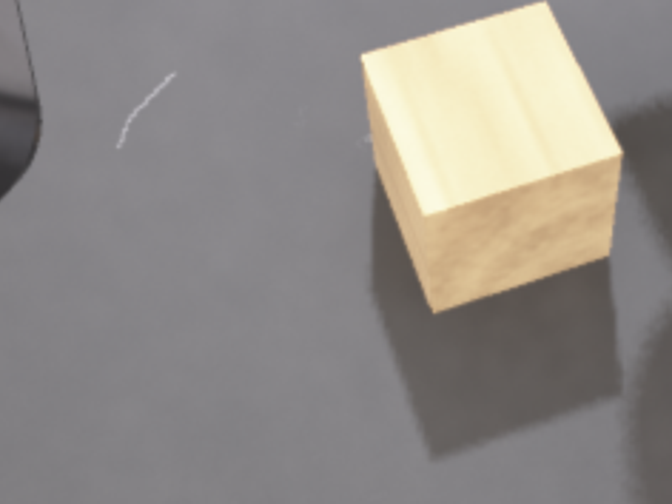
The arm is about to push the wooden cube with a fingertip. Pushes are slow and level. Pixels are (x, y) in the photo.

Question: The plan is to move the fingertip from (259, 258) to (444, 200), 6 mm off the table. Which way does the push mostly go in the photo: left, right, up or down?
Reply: right

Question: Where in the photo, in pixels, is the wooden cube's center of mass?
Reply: (488, 158)

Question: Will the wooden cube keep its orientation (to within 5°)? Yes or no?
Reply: Yes
